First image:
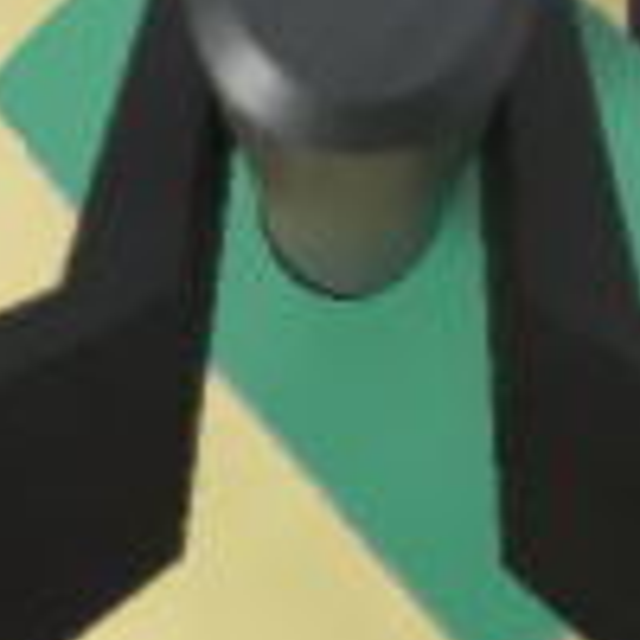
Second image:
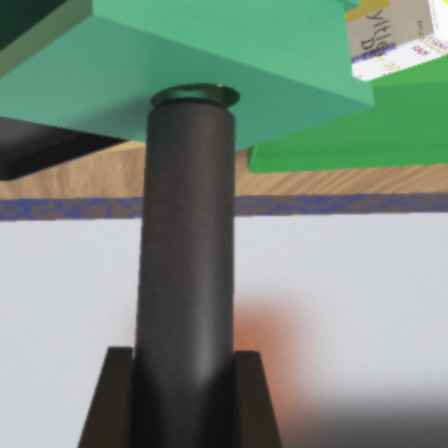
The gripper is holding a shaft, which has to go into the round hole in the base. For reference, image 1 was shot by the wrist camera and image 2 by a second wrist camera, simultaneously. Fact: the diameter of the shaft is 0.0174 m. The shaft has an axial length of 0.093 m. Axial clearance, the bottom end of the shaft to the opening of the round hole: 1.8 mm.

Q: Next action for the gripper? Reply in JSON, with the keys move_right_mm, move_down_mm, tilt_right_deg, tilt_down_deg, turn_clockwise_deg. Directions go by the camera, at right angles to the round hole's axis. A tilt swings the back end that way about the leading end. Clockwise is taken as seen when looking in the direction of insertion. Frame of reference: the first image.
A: {"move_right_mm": -0.8, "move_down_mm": 0.1, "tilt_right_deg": -5, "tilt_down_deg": 0, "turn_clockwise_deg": 0}
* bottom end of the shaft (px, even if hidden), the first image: (354, 191)
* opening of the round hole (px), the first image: (347, 194)
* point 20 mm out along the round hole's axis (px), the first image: (329, 165)
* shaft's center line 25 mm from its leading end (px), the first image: (356, 153)
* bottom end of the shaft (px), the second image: (191, 108)
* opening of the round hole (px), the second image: (195, 99)
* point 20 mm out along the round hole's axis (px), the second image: (200, 199)
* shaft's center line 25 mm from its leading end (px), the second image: (187, 235)
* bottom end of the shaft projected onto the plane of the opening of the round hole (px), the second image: (191, 100)
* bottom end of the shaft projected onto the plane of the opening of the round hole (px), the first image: (356, 193)
